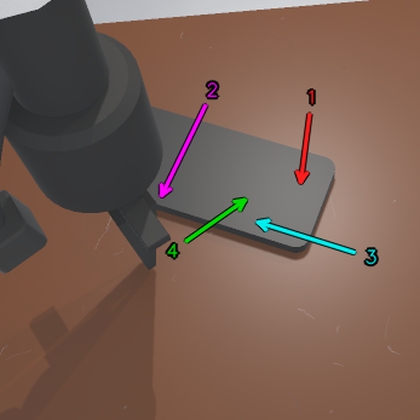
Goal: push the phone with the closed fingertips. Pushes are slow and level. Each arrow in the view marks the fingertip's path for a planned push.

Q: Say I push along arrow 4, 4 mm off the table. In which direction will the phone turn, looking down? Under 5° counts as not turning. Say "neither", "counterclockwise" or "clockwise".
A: counterclockwise
